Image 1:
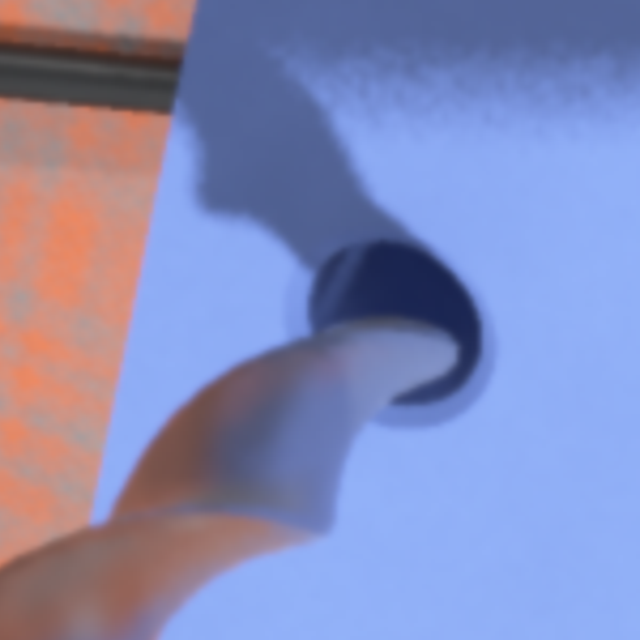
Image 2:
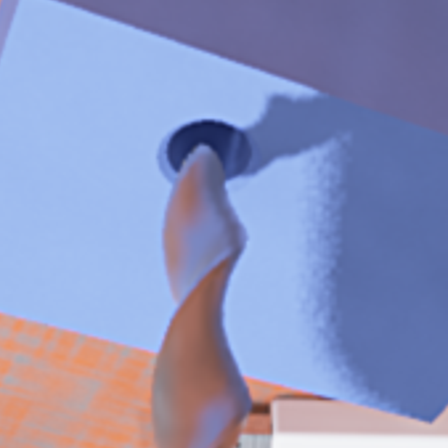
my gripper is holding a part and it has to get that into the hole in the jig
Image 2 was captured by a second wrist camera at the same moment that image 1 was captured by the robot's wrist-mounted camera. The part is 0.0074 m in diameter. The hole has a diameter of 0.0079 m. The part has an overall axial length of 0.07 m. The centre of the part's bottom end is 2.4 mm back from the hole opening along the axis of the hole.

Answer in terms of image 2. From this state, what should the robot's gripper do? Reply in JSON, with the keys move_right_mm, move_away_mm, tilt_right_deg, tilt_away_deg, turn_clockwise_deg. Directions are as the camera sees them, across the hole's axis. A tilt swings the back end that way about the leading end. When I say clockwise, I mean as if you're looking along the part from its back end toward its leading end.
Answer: {"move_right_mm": 0.1, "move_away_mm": -0.2, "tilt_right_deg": 0, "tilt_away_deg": 5, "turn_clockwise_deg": 0}
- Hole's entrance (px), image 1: (390, 331)
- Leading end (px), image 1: (379, 354)
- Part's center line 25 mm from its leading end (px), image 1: (111, 609)
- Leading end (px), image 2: (206, 178)
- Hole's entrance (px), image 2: (208, 158)
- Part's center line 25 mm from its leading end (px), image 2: (201, 382)
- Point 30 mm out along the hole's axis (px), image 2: (202, 430)
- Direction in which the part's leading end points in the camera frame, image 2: [0.00, -0.66, 0.75]
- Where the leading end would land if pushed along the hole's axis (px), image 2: (207, 160)
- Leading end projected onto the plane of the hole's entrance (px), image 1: (394, 334)
